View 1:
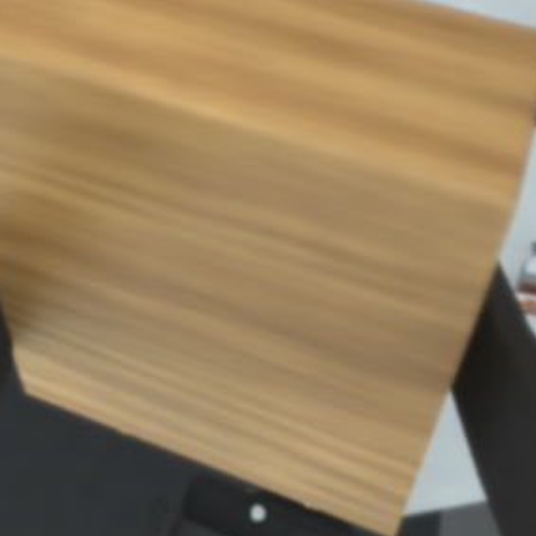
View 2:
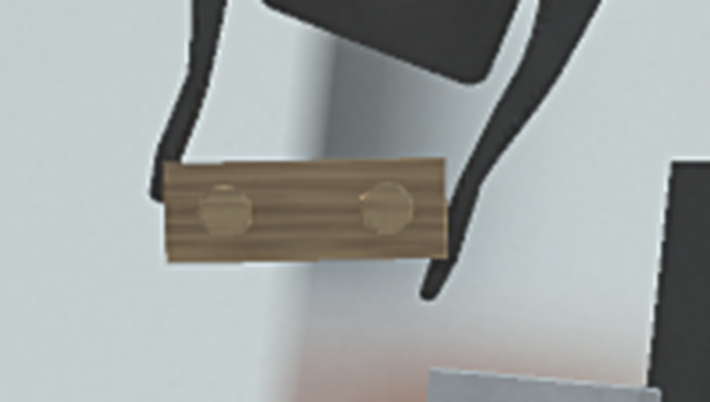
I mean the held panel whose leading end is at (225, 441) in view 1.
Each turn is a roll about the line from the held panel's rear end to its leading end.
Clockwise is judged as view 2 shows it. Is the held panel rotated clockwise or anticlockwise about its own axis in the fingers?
Anticlockwise
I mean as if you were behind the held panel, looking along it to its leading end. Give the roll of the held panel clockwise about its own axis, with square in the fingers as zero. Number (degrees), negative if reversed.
21
